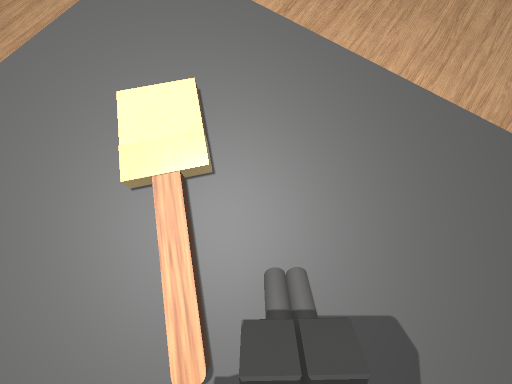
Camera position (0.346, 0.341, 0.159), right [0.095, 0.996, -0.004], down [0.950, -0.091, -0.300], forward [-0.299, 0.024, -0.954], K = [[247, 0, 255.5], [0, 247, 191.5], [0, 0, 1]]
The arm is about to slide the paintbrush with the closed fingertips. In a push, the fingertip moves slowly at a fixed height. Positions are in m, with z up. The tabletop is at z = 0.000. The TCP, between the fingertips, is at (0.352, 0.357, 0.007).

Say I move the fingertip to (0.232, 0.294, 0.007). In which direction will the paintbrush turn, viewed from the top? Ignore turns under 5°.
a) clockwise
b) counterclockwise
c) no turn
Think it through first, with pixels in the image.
The push goes from (284, 278) to (177, 111).
In the image, it goes mostly up.
The center of mass is at (168, 176).
The push's line passes right of the center of mass.
Pushing up, right of the center of mass, turns it counterclockwise.
Answer: b
